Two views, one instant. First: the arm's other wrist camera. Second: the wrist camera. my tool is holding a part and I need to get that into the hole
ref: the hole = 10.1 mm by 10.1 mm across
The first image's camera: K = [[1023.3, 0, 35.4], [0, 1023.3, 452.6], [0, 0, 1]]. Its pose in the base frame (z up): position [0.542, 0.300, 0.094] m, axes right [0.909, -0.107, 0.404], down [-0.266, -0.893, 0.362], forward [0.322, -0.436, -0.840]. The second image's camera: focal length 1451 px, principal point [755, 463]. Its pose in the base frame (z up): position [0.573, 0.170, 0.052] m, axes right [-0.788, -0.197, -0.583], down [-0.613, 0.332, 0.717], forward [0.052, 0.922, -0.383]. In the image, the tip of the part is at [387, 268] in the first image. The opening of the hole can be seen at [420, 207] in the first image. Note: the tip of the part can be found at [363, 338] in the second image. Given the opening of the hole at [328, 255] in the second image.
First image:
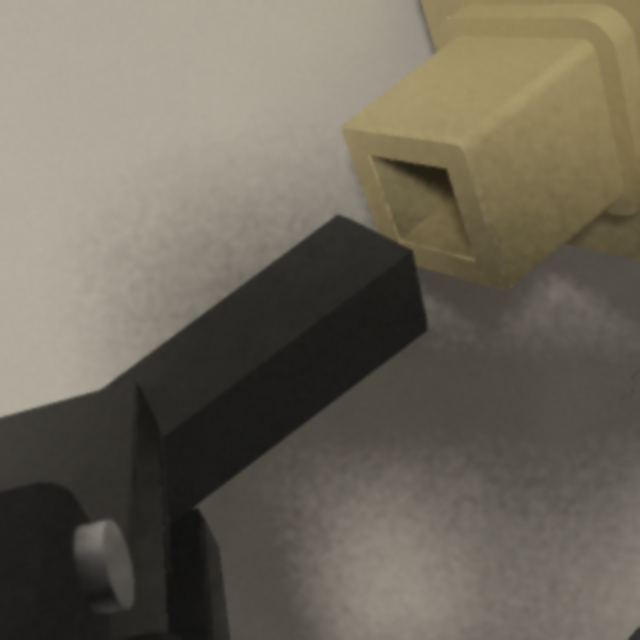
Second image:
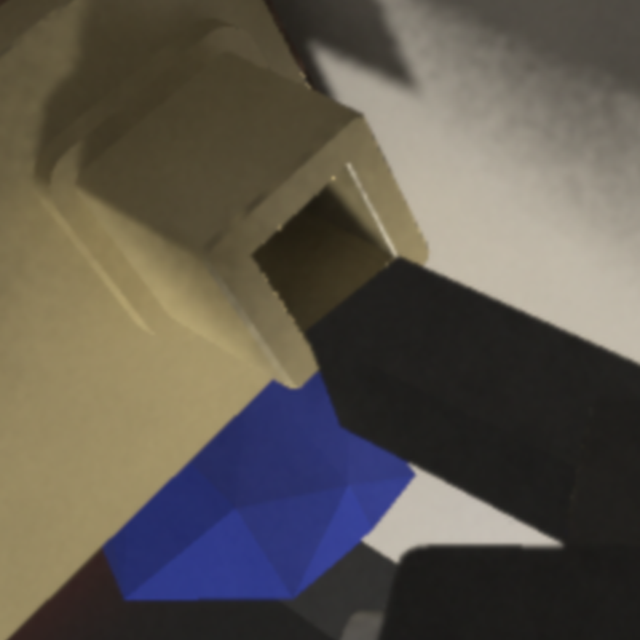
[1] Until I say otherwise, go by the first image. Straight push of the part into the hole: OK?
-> No. Swing the part's tail end 2° nearer to the camera, pivoting on its tip. Twist it 10° anticlockwise, as seen from its tail end. Shift the part 3 mm toward the top of the picture and 4 mm further from the camera. Then guide it straight in.
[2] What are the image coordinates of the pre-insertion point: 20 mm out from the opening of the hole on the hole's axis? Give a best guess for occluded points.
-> [264, 331]
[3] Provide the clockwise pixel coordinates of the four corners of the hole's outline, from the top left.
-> [369, 156], [445, 169], [473, 260], [399, 240]
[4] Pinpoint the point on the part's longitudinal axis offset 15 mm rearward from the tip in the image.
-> [259, 363]
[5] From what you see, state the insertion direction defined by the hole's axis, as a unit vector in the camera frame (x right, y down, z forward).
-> [0.78, -0.61, 0.11]
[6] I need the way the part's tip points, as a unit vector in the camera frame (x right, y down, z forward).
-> [0.80, -0.59, 0.07]
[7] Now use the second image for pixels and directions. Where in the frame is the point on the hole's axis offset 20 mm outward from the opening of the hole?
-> [516, 355]
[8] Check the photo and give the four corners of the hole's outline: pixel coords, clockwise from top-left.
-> [252, 255], [348, 166], [395, 256], [308, 341]
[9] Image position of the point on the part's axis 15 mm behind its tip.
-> [518, 414]
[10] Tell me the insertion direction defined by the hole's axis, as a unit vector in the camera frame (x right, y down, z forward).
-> [-0.80, -0.42, 0.43]
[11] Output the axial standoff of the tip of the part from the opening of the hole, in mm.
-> 8 mm
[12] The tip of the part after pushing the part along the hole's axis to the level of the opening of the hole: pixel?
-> [287, 296]
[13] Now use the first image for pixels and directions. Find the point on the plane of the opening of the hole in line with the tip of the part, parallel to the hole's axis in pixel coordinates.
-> [455, 214]
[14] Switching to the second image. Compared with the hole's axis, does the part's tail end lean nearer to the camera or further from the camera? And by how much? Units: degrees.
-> further, 1°
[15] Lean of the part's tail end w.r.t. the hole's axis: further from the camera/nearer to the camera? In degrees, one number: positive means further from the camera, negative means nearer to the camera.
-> 1
